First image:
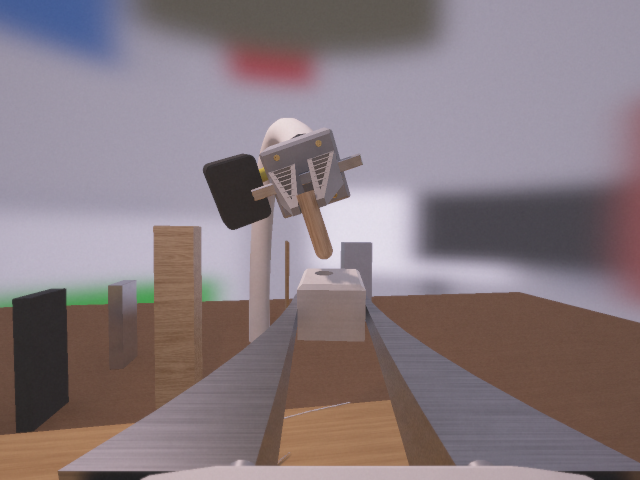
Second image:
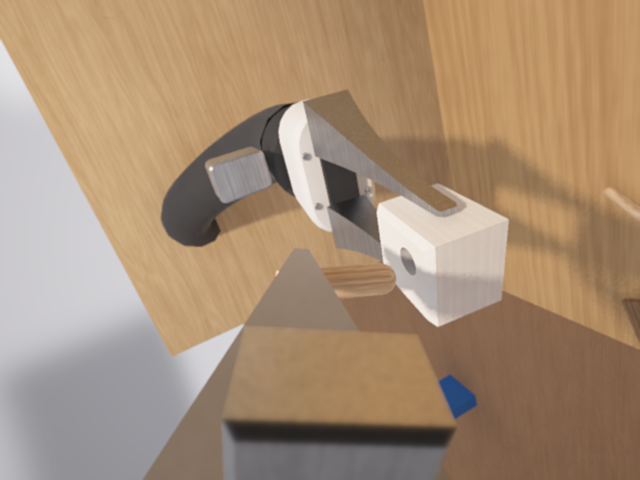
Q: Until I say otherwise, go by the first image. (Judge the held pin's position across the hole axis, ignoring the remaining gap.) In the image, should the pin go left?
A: Yes
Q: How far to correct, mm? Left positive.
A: 1.5 mm
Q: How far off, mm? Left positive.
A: -1.5 mm
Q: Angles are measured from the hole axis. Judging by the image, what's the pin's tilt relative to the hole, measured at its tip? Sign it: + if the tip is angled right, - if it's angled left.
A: 18.2°
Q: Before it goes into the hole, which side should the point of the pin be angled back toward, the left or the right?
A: It should be angled back toward the left.
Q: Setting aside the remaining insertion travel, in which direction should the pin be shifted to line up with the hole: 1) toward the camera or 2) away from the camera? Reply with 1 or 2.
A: 1
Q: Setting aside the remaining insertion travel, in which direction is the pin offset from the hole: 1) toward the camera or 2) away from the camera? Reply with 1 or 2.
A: 2
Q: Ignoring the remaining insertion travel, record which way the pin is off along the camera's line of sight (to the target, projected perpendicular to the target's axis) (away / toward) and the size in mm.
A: Away, 3.5 mm
